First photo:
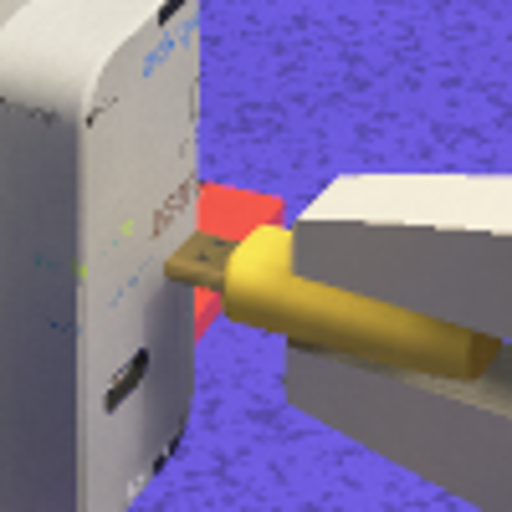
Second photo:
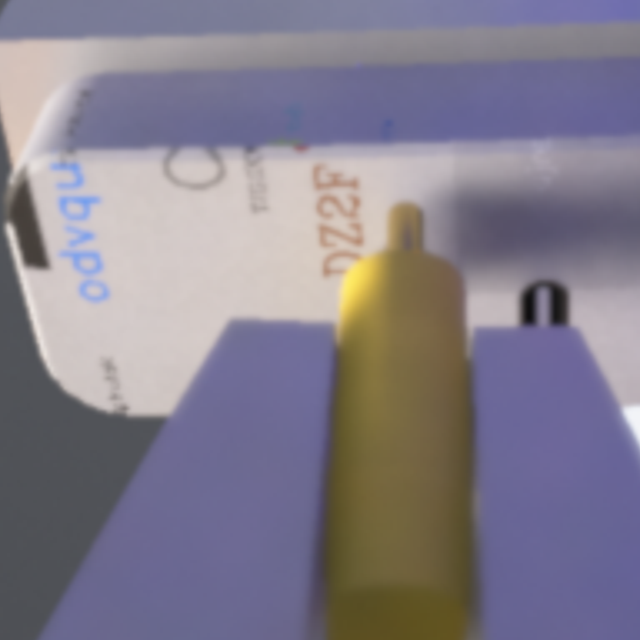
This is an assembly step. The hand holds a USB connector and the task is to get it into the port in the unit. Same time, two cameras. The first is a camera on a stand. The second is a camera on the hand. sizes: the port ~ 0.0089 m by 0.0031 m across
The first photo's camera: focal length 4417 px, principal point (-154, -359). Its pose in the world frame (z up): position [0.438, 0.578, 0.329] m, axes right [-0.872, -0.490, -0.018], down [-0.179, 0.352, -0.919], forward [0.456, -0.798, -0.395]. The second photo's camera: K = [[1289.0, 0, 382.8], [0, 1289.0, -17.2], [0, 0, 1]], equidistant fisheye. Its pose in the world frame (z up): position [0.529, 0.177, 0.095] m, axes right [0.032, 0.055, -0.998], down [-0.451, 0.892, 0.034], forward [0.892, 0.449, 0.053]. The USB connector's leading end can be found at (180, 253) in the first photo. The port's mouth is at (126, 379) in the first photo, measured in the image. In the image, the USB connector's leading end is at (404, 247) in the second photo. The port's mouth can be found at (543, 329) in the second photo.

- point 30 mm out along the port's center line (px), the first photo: (408, 460)
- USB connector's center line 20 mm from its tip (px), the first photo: (366, 304)
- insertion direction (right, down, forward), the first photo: [-0.87, -0.18, 0.46]
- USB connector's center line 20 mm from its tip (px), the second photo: (400, 462)
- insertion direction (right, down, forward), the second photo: [0.03, -0.45, 0.89]
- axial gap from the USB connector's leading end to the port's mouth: 1 mm
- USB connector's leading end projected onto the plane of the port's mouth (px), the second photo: (405, 235)
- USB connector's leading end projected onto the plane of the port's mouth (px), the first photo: (168, 250)
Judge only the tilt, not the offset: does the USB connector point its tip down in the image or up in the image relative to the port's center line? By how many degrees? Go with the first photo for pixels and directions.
0.3° up
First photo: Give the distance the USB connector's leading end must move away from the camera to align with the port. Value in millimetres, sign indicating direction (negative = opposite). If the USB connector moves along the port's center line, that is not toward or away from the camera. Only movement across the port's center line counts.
-2
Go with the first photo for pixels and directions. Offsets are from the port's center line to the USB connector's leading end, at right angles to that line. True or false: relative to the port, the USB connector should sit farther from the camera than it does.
False
